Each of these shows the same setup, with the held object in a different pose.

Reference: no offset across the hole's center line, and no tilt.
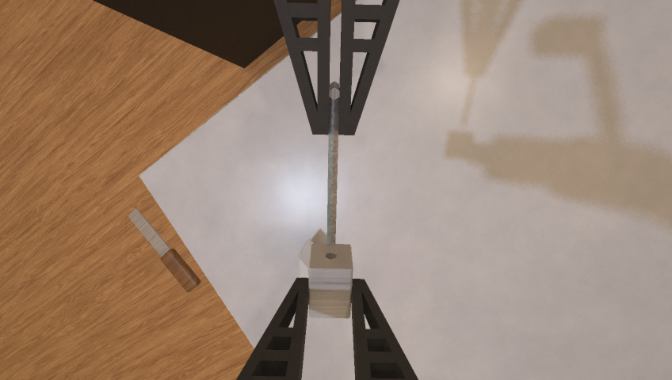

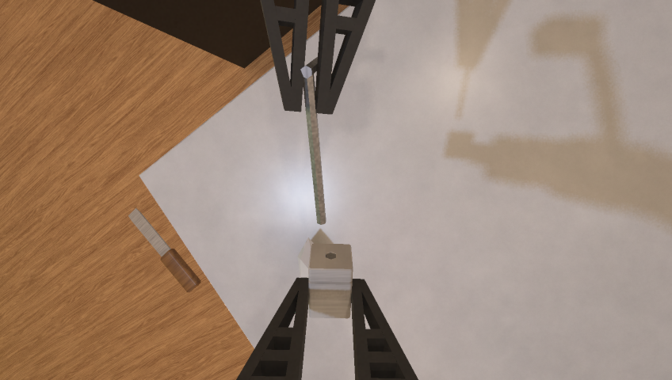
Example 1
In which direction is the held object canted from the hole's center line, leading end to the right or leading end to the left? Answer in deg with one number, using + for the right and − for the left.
+5
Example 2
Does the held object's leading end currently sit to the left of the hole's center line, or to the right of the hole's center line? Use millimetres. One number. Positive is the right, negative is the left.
-3.6
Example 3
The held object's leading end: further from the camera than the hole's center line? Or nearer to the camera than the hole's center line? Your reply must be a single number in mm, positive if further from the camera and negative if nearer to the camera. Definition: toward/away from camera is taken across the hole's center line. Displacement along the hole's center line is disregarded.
+4.8
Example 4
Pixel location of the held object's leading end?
(321, 222)

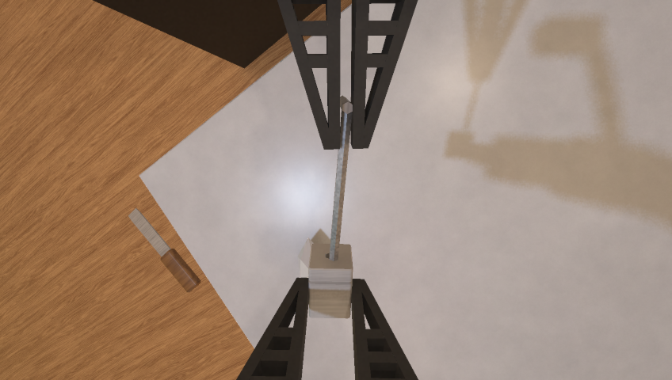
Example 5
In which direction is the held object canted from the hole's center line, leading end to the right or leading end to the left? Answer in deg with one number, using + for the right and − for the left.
-3
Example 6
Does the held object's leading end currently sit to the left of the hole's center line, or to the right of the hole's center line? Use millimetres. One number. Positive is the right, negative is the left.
+0.9
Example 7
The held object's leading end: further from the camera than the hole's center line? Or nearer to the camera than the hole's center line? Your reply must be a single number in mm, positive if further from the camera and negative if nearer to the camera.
-3.6
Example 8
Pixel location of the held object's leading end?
(333, 258)

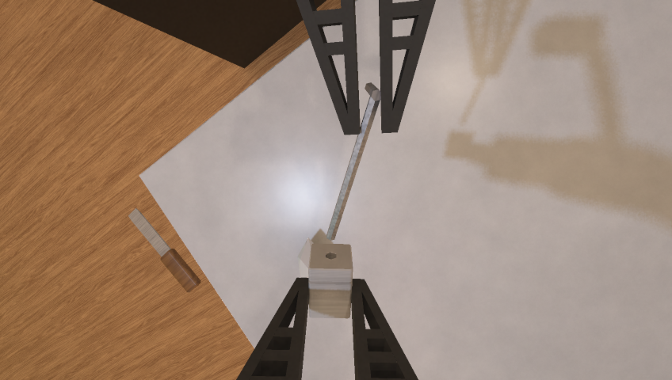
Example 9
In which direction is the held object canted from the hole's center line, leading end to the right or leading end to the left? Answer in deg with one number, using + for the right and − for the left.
-14
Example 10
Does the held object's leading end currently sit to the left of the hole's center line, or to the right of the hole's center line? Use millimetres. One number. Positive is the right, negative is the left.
-0.4
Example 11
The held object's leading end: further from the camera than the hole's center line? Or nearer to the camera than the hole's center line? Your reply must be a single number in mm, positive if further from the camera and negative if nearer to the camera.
+2.4
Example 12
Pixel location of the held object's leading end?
(330, 238)

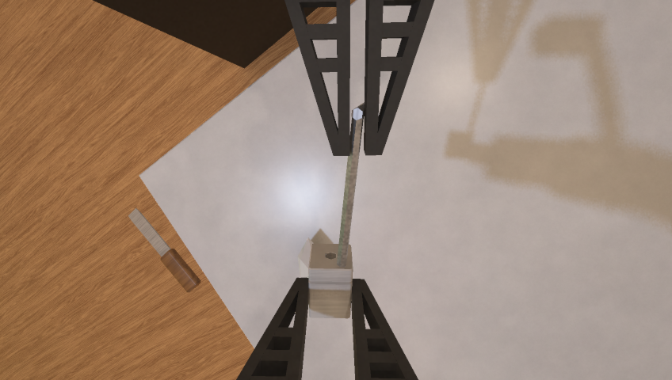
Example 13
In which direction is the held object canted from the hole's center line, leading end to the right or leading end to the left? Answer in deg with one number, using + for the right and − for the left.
-3
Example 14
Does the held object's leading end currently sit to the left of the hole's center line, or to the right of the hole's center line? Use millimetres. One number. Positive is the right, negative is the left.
+4.0
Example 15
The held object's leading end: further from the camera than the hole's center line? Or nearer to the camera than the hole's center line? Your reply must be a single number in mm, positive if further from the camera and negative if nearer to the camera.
-5.6
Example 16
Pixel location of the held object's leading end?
(341, 264)
